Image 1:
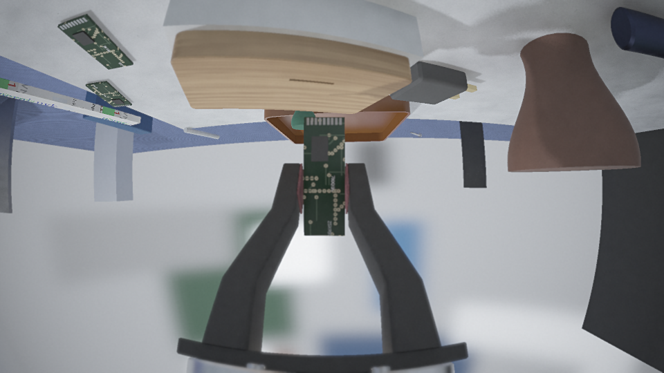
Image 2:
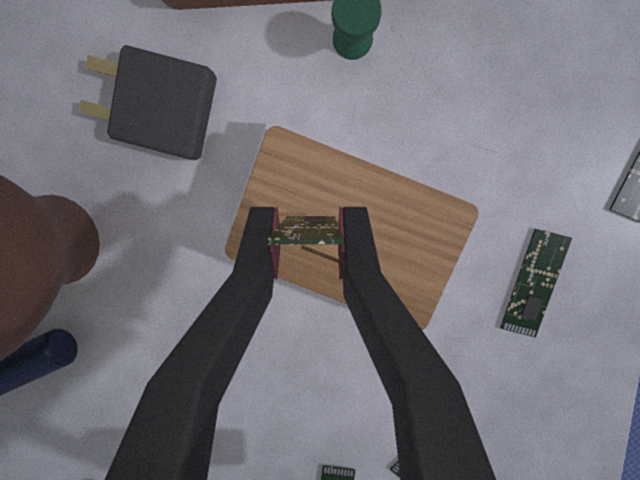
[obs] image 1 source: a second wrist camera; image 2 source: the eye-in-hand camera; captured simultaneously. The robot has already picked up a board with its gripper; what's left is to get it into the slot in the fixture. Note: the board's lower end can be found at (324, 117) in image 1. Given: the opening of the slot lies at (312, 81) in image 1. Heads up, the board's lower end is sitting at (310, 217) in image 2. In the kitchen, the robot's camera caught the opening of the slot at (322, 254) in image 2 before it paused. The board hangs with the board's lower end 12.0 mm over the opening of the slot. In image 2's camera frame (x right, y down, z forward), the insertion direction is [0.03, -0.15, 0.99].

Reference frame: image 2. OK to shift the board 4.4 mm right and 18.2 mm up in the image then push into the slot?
No. That move goes the wrong way. Turn the board 21° clockwise, as seen from its rear end. Shift the board 4.4 mm right and 18.2 mm down in the image. Then guide it straight in.
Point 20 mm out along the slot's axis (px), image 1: (313, 125)
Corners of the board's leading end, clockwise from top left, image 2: (286, 215), (334, 215), (334, 219), (287, 219)
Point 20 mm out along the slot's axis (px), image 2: (320, 264)
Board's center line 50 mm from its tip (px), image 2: (306, 236)
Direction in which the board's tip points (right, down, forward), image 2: [0.00, -0.17, 0.99]
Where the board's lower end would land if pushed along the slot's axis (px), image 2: (312, 215)
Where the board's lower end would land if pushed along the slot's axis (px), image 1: (323, 94)

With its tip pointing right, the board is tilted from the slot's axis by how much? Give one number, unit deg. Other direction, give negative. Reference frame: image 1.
2
